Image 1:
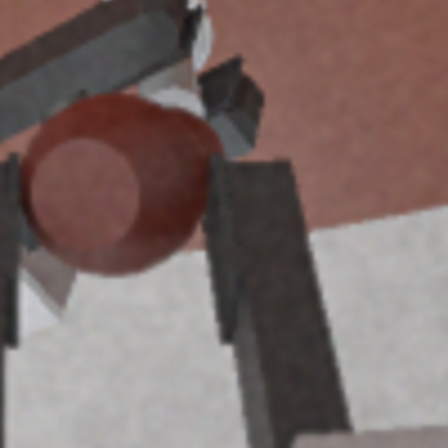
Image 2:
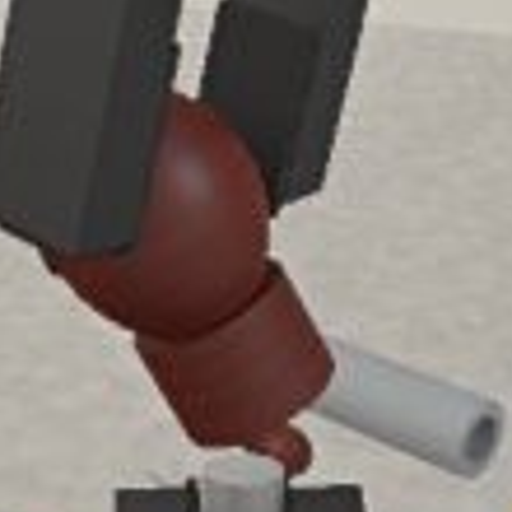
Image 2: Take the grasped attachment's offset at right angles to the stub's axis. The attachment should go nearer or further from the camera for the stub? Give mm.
Further, 2.9 mm.

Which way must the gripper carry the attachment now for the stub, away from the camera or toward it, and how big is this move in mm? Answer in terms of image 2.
Away from the camera, 2.9 mm.

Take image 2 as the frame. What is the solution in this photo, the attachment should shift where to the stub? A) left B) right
A

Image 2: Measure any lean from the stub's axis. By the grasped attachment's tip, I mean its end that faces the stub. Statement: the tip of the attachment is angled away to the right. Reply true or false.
true

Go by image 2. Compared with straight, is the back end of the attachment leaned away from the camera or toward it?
Toward the camera
